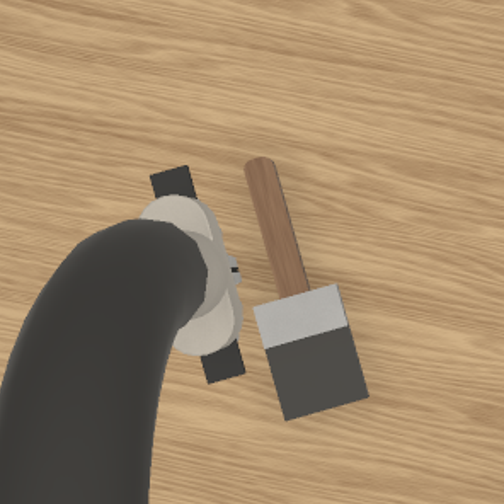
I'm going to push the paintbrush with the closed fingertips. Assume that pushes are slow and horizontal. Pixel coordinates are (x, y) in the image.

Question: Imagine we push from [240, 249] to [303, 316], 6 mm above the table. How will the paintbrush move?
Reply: It slides along with almost no turn.
